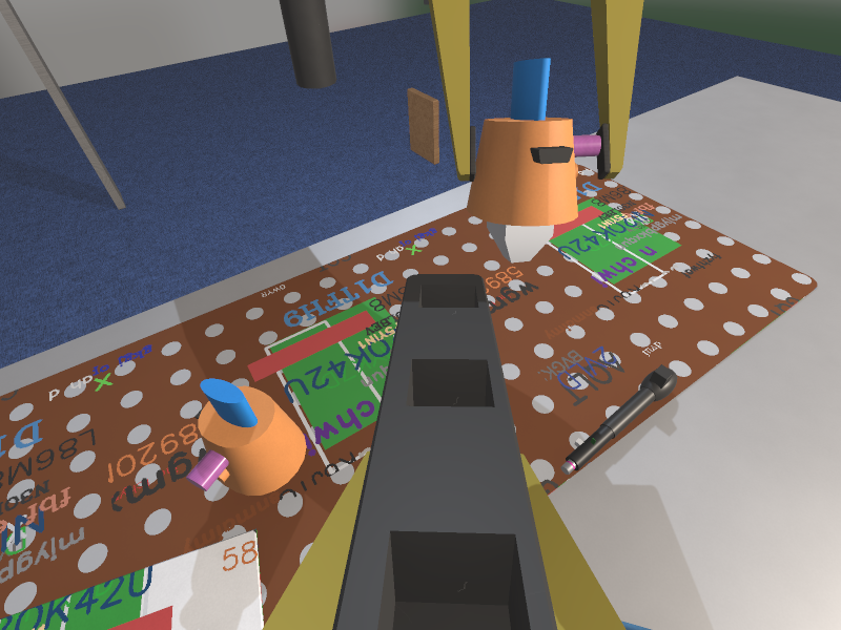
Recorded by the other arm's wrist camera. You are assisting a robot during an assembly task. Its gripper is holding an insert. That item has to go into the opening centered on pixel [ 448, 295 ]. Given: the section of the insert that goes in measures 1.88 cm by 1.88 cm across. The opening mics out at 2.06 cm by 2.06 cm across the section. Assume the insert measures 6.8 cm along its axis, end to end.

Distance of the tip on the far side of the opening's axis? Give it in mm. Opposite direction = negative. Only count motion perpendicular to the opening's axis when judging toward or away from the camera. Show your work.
Tip at (516, 258), opening at (448, 295)
Gap along the axis ≈ 6.6 mm
Pushed straight in, it lands at (515, 274)
Its miss has a component of 23.2 px away from the camera
Scale that way ≈ 1.0 px/mm
Offset = 23.2 / 1.0 = 23.2 mm
=> 23.2

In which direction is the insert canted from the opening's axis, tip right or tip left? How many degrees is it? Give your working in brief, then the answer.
Tip at (516, 258)
50 mm back along its center line: (526, 121)
If it were straight, that would be at (526, 121)
The difference has a component of 0.0 px right
At about 2.95 px/mm, that's 0.0 / 2.95 = 0.0 mm
Its back end leans asin(0.0 / 50) = 0° that way
=> 0°

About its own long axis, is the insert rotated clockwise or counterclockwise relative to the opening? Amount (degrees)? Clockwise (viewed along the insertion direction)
16° counterclockwise

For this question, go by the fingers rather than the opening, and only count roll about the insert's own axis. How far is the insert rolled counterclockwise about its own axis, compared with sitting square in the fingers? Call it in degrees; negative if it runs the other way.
16

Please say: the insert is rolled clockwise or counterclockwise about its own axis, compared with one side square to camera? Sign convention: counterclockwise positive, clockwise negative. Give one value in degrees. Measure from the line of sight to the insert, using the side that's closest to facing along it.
25

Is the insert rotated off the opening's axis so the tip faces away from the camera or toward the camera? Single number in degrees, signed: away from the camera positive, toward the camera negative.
0
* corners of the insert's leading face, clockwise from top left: (503, 256), (521, 255), (529, 261), (511, 262)
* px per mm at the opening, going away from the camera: 1.1
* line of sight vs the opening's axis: 66°
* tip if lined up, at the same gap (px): (448, 278)
